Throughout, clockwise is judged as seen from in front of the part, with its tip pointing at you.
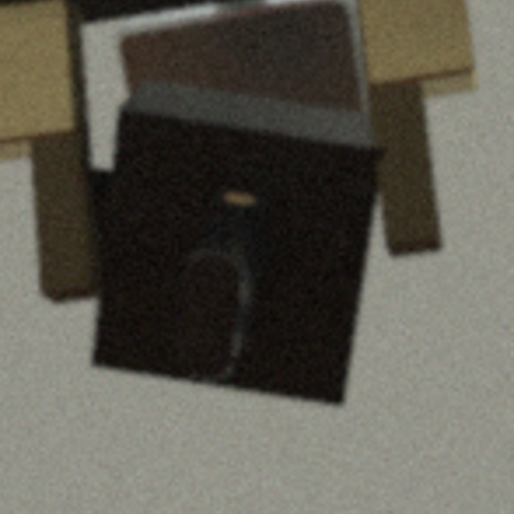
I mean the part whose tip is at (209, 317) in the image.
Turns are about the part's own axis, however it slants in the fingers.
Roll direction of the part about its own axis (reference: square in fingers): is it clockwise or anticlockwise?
Clockwise
